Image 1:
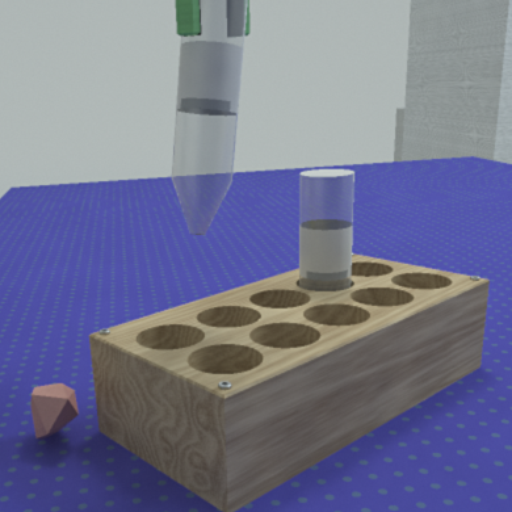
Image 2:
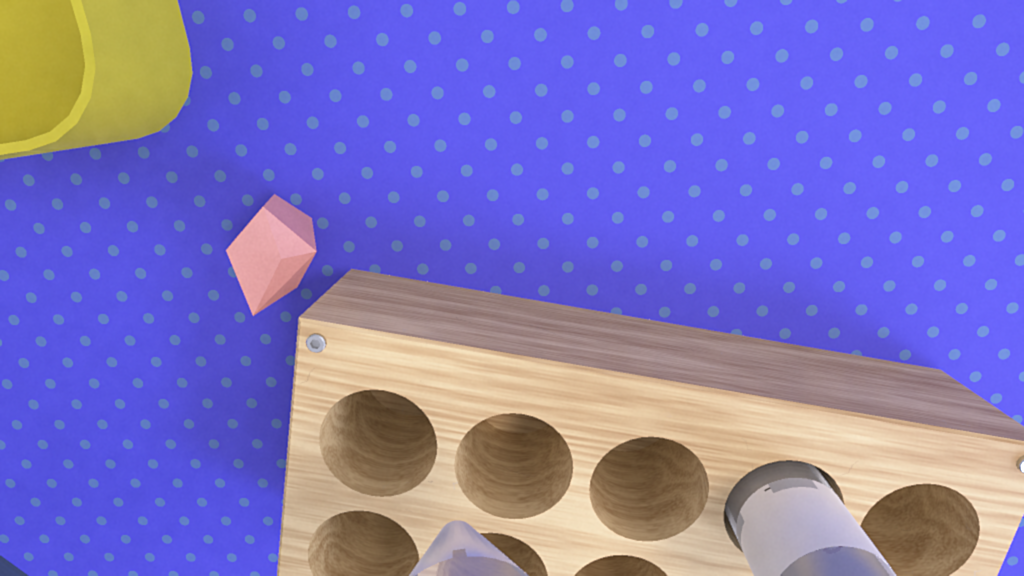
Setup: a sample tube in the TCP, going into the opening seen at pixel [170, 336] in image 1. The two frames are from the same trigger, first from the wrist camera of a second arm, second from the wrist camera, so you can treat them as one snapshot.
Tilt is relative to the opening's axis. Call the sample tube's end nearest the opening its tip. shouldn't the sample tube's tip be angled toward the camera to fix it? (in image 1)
no
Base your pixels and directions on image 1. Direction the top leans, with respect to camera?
Away from the camera.
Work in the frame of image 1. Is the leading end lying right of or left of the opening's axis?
Right
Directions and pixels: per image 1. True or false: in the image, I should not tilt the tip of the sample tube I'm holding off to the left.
True
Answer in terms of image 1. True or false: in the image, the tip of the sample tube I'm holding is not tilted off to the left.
False
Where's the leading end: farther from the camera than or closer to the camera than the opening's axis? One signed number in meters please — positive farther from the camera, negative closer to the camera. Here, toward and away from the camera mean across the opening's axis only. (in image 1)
+0.0213
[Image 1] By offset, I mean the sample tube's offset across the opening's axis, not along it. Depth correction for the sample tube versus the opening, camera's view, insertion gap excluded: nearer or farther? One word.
nearer
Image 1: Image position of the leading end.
(197, 234)
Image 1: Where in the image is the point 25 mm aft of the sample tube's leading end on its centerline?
(201, 179)
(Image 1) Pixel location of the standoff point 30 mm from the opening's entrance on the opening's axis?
(166, 273)
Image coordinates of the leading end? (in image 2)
(456, 535)
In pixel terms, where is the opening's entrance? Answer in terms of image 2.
(378, 444)
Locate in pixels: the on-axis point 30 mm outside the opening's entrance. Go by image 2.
(347, 509)
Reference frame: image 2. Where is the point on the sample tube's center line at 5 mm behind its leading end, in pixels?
(458, 550)
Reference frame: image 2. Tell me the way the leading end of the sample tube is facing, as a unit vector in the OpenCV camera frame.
[-0.14, -0.27, 0.95]
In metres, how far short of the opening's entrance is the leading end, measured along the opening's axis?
0.0422 m
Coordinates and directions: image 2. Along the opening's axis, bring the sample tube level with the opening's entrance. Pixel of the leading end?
(475, 436)
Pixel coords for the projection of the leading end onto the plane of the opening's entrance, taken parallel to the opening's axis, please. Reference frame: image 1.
(201, 318)
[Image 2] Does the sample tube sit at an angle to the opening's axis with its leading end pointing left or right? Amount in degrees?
10 degrees left
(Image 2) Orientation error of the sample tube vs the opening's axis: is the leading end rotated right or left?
Left
